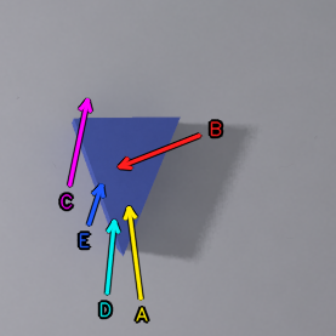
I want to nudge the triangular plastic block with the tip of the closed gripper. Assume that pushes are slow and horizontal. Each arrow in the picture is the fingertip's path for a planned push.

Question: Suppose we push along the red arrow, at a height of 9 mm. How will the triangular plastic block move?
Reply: It slides, and turns counterclockwise by about 20° (seen from above).
